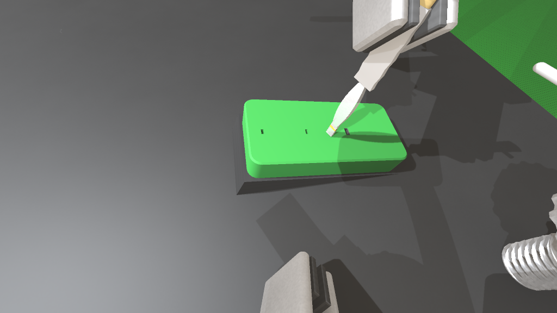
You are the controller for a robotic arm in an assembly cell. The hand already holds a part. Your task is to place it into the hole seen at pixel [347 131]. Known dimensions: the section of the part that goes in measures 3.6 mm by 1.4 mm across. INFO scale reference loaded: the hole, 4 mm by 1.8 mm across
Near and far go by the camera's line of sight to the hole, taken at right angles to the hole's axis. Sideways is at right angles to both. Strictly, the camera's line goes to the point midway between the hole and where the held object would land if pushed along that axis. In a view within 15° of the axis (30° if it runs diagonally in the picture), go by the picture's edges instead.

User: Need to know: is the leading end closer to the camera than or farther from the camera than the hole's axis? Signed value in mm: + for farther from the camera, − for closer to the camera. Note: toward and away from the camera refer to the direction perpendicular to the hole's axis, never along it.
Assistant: -8
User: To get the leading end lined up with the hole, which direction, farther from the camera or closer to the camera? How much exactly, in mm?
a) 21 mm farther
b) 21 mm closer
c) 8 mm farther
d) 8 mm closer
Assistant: c
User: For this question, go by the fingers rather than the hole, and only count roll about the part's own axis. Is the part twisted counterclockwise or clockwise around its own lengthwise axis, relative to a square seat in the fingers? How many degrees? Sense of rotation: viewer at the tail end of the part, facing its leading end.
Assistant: Hard to tell from this view: probably between 9° clockwise and 39° counterclockwise. A closer look or another angle would help.
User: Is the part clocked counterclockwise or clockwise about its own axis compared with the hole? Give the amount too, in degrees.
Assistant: Hard to tell from this view: probably between 11° counterclockwise and 59° counterclockwise. I'd look again from closer, or from another side.
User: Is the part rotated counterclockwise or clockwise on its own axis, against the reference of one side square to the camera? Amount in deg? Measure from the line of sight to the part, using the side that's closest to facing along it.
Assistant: Hard to tell from this view: probably between 36° clockwise and 12° counterclockwise. A closer look or another angle would help.
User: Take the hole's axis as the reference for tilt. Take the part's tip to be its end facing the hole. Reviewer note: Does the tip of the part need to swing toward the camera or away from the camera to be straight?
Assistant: The tip needs to swing 3° toward the camera.
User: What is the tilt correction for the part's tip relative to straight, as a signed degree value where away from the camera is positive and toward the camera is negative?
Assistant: -3°
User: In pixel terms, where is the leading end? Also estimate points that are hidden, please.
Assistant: [329, 133]
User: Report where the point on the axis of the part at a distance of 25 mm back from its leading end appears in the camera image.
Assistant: [353, 98]
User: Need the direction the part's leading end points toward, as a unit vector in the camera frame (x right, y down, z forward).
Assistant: [-0.20, 0.48, 0.85]
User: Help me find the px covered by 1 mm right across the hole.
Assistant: 2.0
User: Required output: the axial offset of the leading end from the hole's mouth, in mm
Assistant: 0
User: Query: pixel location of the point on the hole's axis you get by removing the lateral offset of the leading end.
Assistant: [347, 131]
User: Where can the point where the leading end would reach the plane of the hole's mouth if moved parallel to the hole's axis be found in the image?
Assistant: [329, 134]
